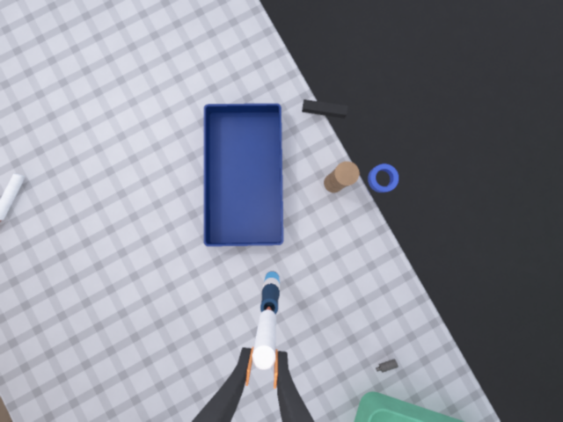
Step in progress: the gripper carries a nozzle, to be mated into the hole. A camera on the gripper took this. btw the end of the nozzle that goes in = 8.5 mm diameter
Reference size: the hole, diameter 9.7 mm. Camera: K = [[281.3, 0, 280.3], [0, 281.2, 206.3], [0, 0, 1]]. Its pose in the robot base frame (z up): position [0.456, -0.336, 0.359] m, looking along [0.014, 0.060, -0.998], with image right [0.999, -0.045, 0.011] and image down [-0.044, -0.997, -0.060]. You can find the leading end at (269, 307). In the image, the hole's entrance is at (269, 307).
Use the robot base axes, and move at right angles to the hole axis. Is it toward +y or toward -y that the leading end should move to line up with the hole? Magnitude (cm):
-y, 0.30 cm
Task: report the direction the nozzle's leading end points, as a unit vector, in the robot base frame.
[0.00, 0.00, -1.00]
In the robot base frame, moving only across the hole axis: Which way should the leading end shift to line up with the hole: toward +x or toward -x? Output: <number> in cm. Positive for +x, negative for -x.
-0.02
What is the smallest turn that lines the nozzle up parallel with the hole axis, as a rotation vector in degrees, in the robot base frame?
[0, 0, 0]
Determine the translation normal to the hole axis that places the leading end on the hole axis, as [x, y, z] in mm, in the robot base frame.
[-0.2, -3.0, 0.0]
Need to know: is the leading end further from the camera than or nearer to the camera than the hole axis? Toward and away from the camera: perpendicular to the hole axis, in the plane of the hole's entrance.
nearer
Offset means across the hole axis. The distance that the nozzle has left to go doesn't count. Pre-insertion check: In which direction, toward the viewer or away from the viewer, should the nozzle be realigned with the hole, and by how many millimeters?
Away from the viewer, 3.0 mm
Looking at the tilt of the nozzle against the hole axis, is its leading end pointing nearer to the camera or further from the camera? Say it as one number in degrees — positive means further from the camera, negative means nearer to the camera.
0
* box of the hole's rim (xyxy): [263, 301, 275, 313]
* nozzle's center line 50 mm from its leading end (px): (266, 332)
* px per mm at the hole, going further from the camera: 1.3
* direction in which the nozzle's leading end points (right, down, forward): [-0.01, 0.06, 1.00]
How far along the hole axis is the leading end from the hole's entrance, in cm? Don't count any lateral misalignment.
Unclear from this far: about 0.00 to 1.50 cm. A closer look would settle it.
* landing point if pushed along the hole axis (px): (269, 304)
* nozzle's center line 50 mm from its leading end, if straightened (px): (266, 332)
